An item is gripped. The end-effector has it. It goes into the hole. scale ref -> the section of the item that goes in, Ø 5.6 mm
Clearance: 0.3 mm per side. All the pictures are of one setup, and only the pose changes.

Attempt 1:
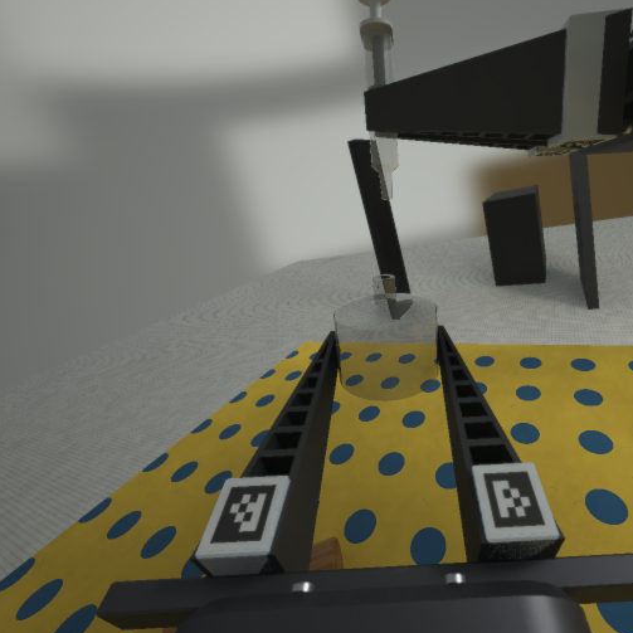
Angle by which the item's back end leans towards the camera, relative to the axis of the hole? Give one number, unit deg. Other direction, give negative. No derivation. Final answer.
-2.1

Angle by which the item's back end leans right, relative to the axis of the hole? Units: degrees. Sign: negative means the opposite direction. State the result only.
-0.5
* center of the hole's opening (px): (383, 277)

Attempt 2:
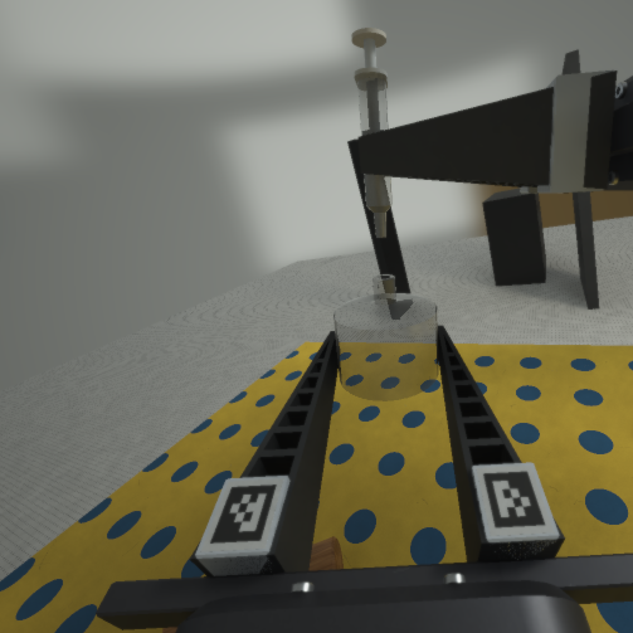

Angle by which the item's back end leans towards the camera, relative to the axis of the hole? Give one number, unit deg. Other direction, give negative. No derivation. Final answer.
0.0

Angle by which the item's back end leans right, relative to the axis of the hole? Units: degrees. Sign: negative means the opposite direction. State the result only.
0.0
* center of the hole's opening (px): (383, 277)

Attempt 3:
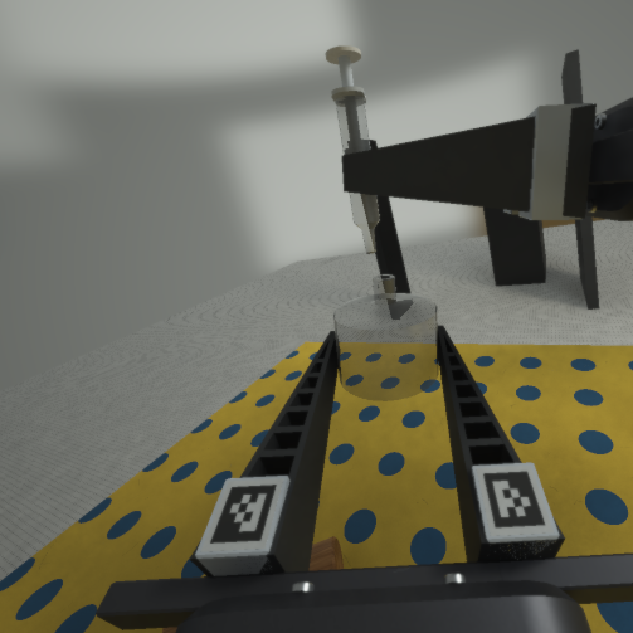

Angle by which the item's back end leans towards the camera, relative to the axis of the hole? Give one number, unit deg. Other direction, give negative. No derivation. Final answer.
0.8

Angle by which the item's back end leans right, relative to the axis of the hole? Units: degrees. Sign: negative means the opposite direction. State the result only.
-3.9
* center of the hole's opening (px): (383, 277)

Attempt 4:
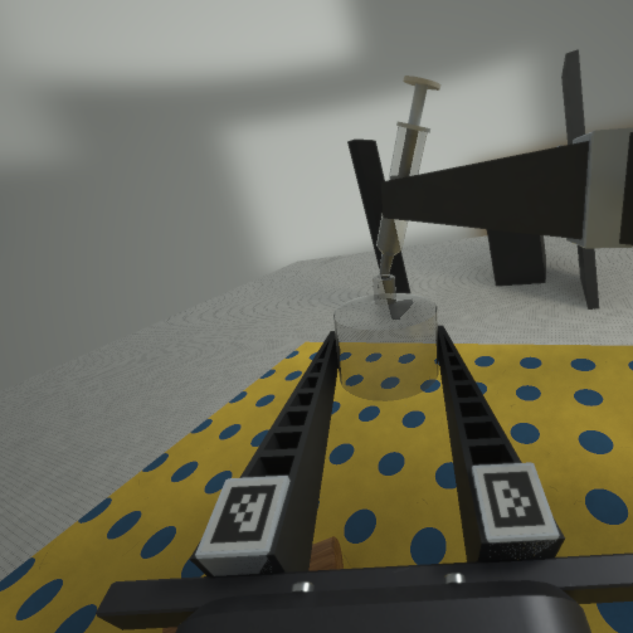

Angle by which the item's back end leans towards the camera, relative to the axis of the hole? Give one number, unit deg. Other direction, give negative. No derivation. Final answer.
12.1

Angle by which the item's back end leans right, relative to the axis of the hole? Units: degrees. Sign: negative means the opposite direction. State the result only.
13.3
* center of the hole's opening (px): (383, 277)

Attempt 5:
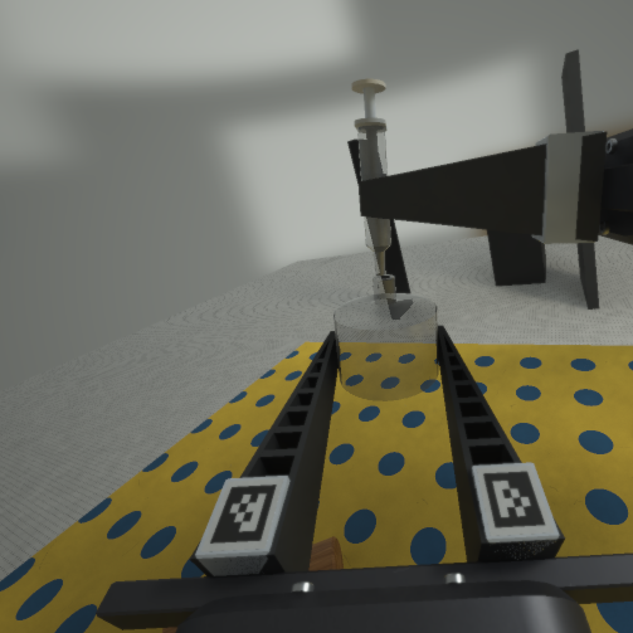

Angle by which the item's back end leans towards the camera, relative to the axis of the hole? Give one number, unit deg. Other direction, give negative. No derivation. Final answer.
0.0

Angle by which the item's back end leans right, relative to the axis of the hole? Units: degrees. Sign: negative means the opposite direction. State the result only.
0.0
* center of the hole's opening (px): (383, 277)

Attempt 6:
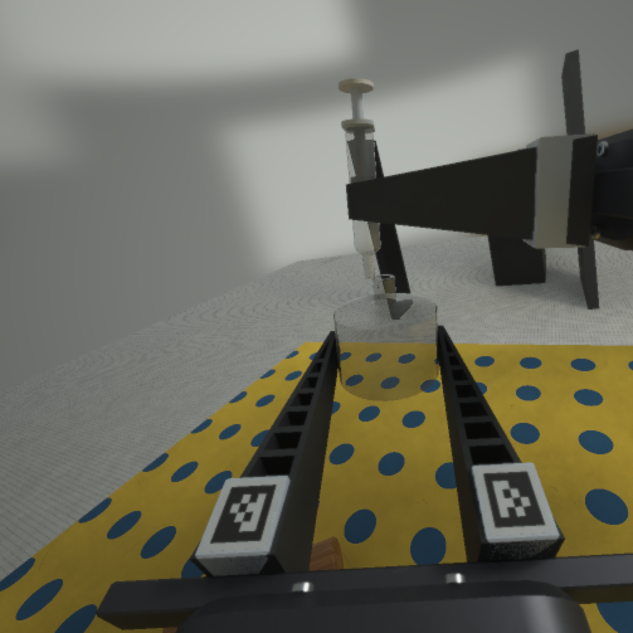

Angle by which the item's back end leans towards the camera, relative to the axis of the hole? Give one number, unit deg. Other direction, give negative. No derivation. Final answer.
0.6

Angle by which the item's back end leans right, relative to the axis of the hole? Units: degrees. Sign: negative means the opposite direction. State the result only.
-0.1
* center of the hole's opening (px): (383, 277)

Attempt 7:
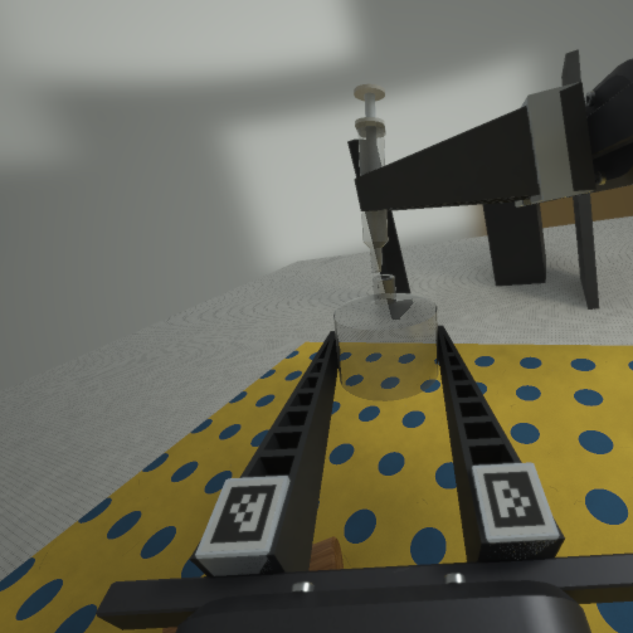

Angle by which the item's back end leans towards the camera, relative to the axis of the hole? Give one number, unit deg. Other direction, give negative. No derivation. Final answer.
-7.4

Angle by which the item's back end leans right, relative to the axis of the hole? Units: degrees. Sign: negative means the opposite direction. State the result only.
1.4
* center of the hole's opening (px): (383, 277)

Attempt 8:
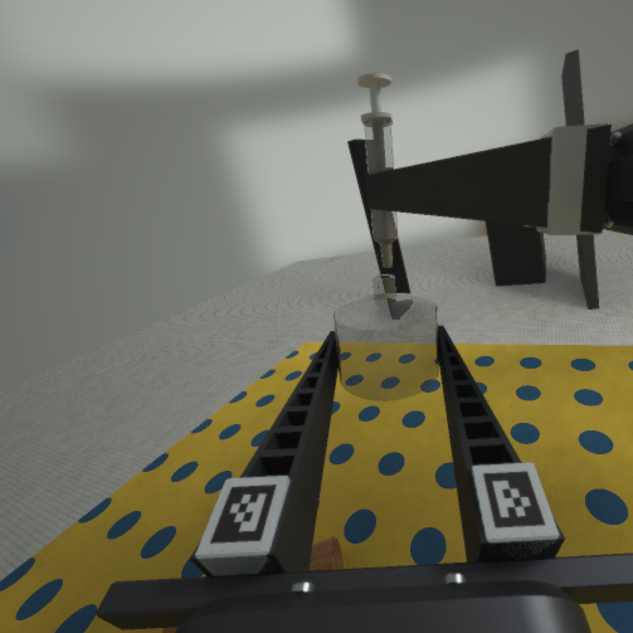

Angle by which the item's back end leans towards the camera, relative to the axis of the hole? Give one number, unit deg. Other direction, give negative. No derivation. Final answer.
1.0

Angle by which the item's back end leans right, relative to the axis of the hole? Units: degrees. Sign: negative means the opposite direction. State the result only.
-0.7
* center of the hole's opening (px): (383, 277)
